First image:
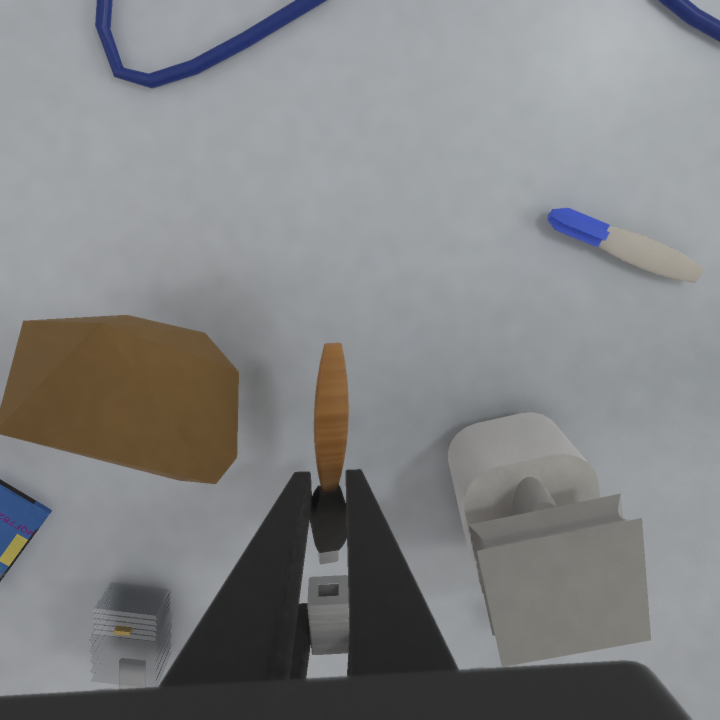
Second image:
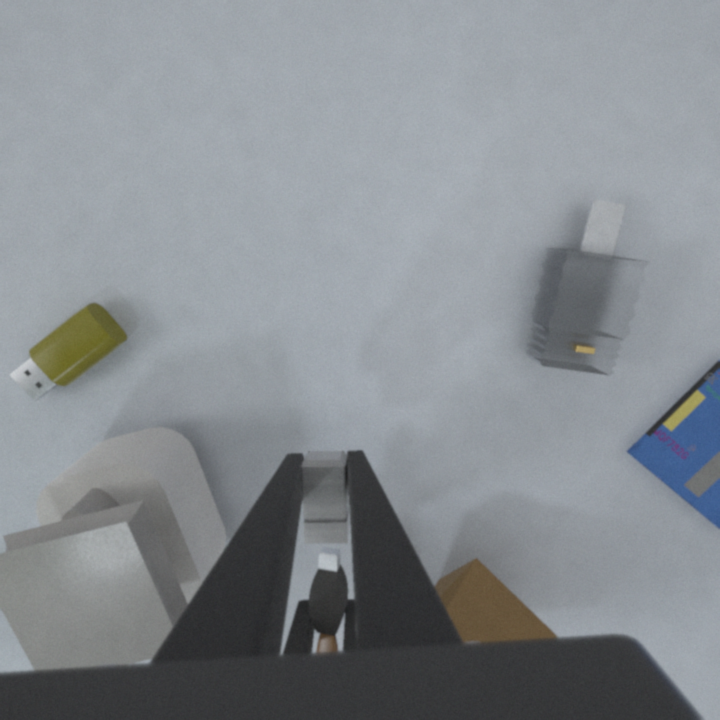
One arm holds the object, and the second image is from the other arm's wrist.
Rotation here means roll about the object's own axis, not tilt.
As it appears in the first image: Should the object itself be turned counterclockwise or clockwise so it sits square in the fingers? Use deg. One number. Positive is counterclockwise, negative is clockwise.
-11
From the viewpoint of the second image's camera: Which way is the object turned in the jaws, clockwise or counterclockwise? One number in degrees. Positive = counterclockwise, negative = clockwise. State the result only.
-11
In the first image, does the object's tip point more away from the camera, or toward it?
Away
